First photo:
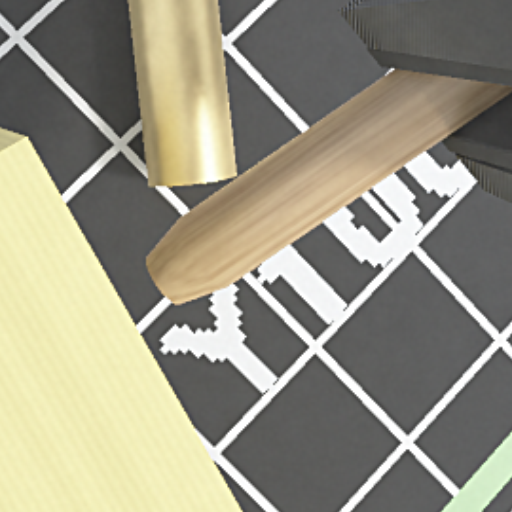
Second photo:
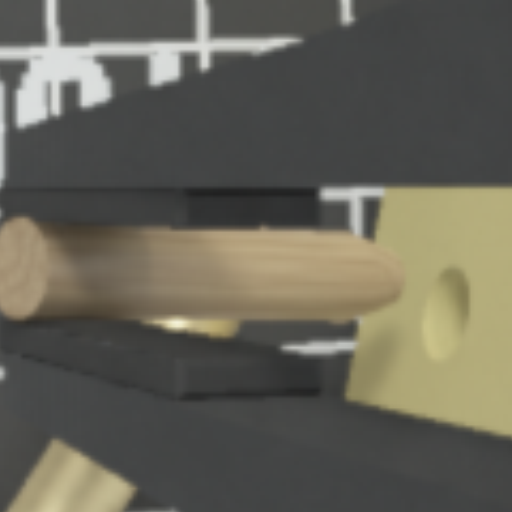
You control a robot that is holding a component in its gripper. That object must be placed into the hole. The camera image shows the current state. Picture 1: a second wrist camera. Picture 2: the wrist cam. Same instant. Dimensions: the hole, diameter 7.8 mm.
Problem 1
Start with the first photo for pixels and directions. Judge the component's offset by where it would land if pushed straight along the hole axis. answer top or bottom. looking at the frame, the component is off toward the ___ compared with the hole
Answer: bottom

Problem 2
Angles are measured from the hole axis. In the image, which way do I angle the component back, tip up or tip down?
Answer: Tip up

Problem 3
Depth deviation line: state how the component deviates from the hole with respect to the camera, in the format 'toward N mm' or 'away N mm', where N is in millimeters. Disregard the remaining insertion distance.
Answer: away 1.9 mm

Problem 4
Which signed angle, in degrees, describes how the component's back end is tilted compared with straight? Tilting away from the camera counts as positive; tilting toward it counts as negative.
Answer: -24°

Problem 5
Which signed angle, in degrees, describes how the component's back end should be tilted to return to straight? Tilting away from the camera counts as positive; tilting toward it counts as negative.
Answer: +24°

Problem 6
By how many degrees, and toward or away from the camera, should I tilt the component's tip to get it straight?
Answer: 24 degrees, toward the camera.
